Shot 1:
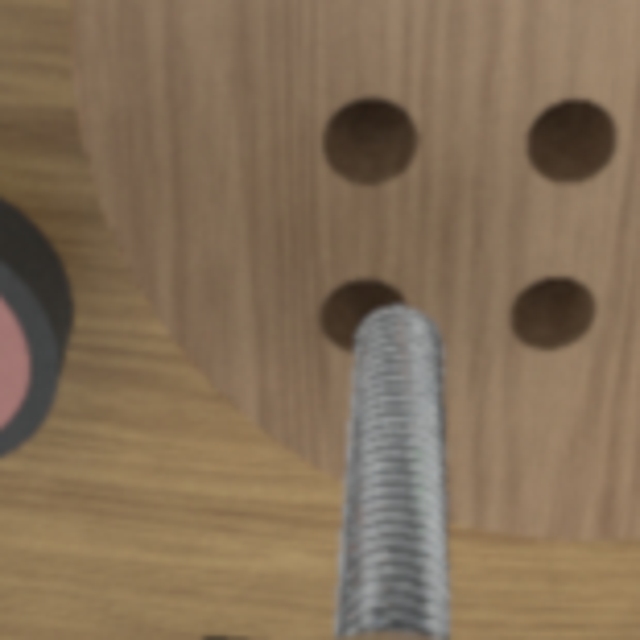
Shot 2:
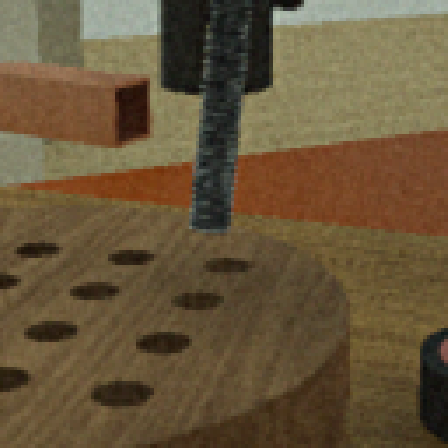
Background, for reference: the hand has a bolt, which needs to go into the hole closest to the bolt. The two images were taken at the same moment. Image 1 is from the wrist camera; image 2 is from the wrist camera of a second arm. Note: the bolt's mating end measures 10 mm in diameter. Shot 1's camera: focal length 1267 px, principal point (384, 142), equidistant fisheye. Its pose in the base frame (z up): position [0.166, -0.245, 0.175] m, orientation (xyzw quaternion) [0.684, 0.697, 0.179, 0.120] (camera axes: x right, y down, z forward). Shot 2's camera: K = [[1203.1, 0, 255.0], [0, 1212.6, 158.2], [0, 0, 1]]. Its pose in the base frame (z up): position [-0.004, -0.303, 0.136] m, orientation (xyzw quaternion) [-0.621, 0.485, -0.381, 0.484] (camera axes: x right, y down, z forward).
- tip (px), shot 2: (209, 228)
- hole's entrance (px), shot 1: (364, 317)
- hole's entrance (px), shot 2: (226, 265)
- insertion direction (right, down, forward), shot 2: [0.00, 0.97, 0.24]
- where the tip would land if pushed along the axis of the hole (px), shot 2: (209, 268)
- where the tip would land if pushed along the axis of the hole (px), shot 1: (392, 297)
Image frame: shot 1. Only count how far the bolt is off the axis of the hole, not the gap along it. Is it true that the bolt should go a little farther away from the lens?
Yes
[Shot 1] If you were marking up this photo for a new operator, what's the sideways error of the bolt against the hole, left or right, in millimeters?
Right, 4 mm
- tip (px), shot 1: (399, 340)
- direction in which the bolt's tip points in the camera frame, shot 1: [0.02, -0.42, 0.91]
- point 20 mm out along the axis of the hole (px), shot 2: (226, 180)
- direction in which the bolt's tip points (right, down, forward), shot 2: [-0.10, 0.96, 0.26]
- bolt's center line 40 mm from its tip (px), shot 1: (393, 591)
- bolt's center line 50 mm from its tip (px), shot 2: (230, 6)
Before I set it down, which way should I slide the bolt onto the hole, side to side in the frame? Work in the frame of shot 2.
Right
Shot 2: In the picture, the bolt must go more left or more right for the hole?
More right
